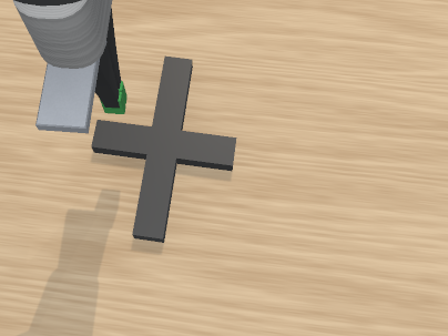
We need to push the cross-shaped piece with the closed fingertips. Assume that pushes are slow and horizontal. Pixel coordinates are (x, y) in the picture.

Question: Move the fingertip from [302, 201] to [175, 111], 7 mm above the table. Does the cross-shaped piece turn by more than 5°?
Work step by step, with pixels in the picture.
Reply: In the picture, it goes mostly left.
The center of mass is at [164, 145].
The push's line passes above the center of mass.
Pushing left, above the center of mass, turns it counterclockwise.
Answer: Yes.
